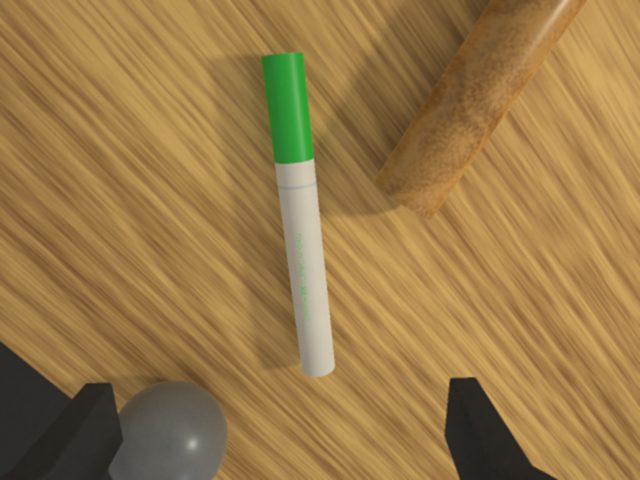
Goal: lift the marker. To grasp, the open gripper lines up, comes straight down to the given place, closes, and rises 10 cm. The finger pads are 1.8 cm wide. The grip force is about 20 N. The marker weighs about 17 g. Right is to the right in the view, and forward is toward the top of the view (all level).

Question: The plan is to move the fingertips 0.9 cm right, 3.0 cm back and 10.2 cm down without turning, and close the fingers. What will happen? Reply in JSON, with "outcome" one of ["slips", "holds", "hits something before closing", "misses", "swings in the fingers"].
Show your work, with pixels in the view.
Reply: Open fingertips: (236, 315) and (403, 312)
Their height above the table: 0.3 cm
Way in: clear.
The fingers overlap it by 1.3 cm from their tips.
Width at the pads: 1.7 cm
Once gripped, the pads press on it head-on.
Weight: about 17 g
Center of mass: (302, 228), 4.5 cm horizontally from the middle of where it's gripped
The pads can hold that.
Answer: {"outcome": "holds"}

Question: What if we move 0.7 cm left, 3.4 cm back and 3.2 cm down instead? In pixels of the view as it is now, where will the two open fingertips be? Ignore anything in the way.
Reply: (151, 427) and (389, 424)

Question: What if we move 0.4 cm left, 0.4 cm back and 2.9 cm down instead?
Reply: (146, 357) and (408, 353)
